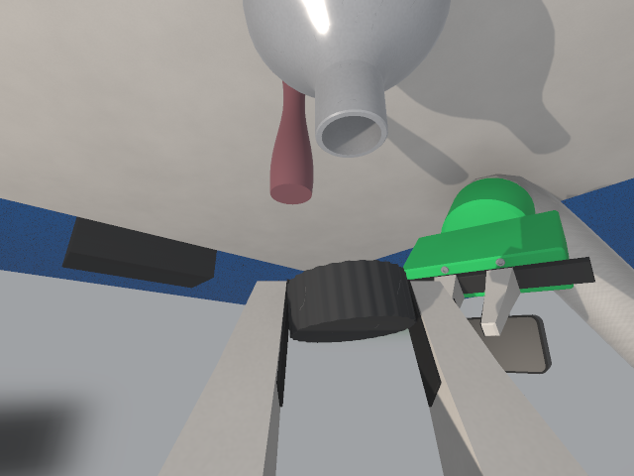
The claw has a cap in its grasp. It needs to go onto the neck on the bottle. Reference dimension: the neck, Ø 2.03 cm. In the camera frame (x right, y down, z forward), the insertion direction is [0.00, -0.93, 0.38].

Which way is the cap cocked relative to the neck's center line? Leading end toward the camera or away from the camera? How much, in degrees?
3° away
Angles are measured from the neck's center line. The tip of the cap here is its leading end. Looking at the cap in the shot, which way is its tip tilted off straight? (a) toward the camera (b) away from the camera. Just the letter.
b
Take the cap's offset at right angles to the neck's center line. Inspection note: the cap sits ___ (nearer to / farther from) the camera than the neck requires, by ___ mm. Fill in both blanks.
Nearer to, 1.2 mm
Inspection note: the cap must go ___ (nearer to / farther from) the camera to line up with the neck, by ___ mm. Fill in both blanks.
Farther from, 1.2 mm
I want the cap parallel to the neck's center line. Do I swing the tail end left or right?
Left
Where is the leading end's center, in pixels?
(346, 282)
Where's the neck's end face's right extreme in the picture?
(386, 134)
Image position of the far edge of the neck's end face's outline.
(351, 157)
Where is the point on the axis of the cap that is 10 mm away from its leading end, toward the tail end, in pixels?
(351, 326)
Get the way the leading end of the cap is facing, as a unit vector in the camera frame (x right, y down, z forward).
[-0.09, -0.90, 0.43]
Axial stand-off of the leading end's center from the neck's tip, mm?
42.0 mm
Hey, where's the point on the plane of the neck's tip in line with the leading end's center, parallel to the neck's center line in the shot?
(341, 134)
